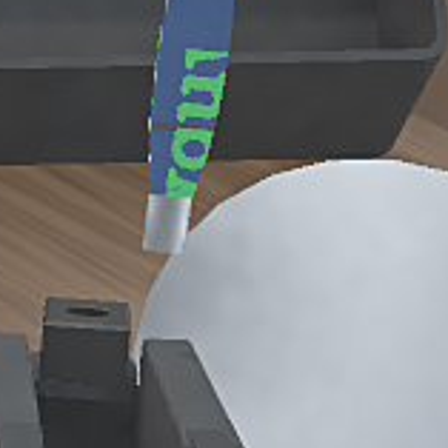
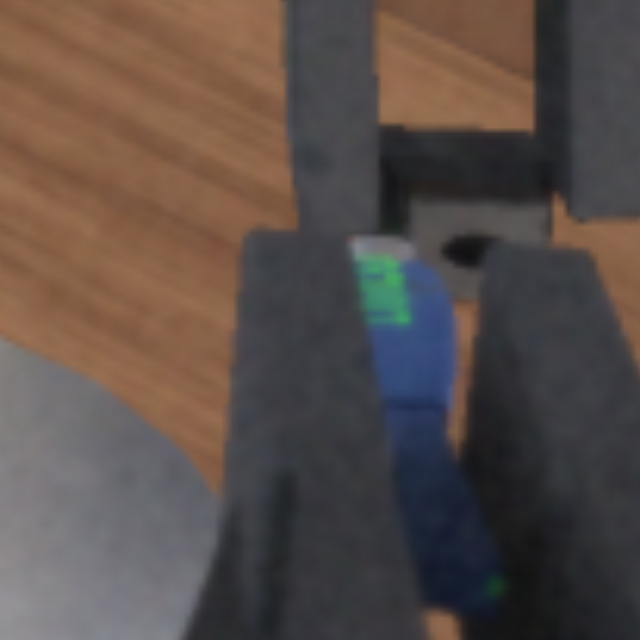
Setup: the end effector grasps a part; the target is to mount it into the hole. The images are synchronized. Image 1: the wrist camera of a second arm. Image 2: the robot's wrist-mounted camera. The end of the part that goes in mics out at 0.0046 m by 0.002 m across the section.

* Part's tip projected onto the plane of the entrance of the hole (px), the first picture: (153, 321)
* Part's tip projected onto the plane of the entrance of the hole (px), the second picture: (372, 225)
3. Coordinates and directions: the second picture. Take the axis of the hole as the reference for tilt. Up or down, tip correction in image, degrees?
Down 5°
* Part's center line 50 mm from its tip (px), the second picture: (419, 531)
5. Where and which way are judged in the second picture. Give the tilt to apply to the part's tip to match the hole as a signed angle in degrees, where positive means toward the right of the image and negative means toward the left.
-3°
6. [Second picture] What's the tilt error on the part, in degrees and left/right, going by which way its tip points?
3° right
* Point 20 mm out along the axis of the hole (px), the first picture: (102, 139)
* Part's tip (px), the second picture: (382, 250)
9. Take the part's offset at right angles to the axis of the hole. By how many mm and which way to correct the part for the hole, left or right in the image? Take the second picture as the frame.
7.4 mm right
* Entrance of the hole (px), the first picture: (87, 311)
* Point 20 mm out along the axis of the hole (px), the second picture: (514, 315)
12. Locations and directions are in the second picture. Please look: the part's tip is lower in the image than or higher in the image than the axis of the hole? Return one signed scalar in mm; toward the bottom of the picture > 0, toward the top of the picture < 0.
-1.9
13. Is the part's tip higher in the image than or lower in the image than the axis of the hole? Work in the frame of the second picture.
Higher
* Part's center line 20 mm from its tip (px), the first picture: (191, 62)
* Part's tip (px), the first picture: (162, 249)
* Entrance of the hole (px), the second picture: (477, 251)
